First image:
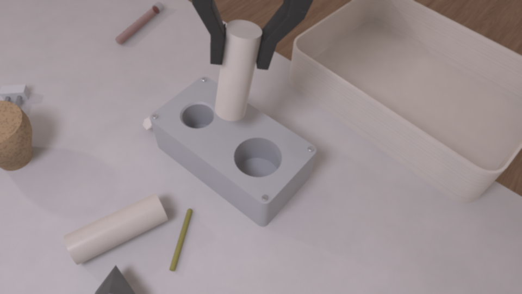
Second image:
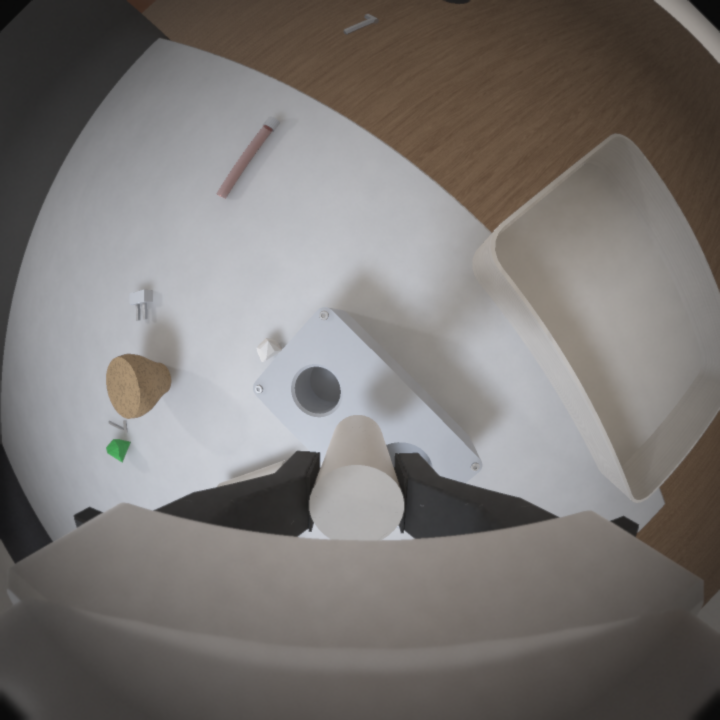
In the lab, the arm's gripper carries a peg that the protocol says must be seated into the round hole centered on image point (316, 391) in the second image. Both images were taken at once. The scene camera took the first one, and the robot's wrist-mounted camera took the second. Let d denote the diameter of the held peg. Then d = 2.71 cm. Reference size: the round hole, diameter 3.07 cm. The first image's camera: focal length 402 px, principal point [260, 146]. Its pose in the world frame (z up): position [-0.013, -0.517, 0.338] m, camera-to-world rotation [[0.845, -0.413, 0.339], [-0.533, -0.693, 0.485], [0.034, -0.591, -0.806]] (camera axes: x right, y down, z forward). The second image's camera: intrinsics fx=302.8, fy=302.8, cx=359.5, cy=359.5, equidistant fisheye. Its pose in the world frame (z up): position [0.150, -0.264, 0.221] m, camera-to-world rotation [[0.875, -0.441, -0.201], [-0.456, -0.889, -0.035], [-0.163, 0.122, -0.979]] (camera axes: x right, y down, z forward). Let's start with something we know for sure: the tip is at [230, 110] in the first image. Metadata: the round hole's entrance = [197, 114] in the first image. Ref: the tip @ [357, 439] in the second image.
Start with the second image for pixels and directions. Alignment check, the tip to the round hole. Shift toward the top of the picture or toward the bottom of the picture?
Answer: up

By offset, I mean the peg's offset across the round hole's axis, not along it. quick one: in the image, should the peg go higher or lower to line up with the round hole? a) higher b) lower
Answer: a

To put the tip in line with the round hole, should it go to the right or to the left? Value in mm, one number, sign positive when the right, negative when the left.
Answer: -30.7

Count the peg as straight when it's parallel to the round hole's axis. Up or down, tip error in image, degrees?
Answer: Down 8°

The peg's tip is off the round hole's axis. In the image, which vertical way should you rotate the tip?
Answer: Up

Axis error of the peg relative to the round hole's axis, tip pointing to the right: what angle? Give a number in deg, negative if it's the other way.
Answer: -9

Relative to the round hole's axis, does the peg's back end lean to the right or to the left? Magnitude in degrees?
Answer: 9° right

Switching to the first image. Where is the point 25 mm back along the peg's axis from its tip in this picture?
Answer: [233, 88]

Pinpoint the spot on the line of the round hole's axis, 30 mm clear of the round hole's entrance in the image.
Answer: [194, 92]

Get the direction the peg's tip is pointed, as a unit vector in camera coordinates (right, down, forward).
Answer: [-0.19, 0.69, 0.70]

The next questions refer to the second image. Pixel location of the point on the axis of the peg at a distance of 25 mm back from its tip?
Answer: [357, 452]

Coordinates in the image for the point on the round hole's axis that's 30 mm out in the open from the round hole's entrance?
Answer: [299, 403]

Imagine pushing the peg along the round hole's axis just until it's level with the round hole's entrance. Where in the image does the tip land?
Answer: [364, 423]

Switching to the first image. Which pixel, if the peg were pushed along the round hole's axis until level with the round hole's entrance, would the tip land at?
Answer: [230, 129]

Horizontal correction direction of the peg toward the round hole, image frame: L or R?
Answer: L

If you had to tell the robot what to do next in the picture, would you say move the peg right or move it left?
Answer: I'd say move it left.
